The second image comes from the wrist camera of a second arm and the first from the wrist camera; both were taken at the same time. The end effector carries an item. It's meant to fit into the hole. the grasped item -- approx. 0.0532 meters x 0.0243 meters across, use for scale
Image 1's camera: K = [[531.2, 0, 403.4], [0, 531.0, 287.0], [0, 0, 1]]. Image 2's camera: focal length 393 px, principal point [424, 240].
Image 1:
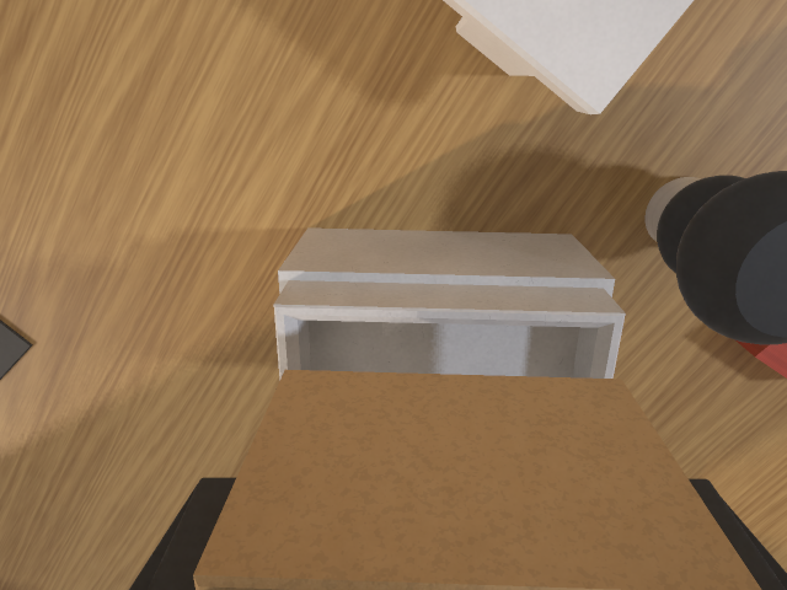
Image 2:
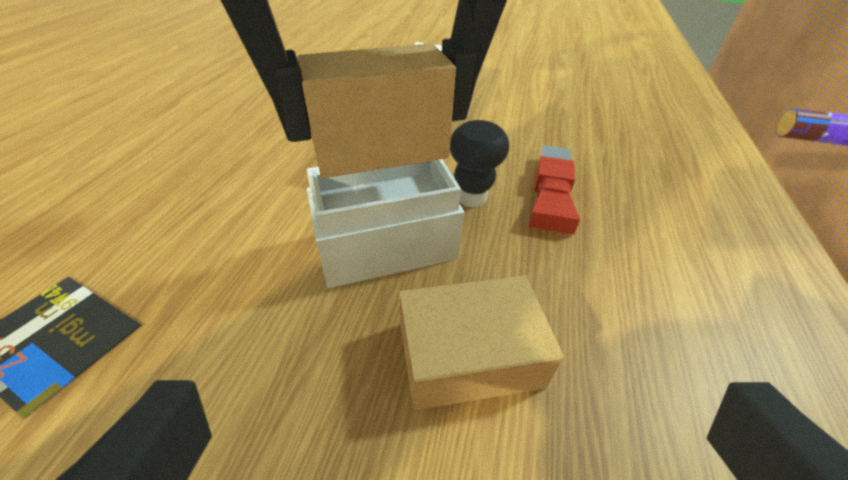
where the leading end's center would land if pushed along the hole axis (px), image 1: [444, 391]
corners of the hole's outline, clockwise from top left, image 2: [315, 171], [431, 153], [450, 185], [323, 207]
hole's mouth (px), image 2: [382, 178]
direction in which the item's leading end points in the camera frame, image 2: [-0.02, 0.71, 0.70]
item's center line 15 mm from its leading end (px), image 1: [454, 501]
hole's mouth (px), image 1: [444, 391]
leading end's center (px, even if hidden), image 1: [448, 434]

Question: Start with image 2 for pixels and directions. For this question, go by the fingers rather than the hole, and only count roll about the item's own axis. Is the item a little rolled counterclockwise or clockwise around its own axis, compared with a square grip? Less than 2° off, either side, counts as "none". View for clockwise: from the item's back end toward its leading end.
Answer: none

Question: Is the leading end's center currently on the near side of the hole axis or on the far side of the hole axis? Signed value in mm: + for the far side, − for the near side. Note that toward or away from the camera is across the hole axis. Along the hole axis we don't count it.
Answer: -0.1
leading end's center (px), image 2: [380, 153]
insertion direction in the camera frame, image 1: [0.02, -0.37, 0.93]
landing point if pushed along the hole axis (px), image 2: [382, 178]
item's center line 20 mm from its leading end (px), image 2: [377, 108]
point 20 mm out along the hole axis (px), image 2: [379, 138]
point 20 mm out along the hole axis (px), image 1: [450, 462]
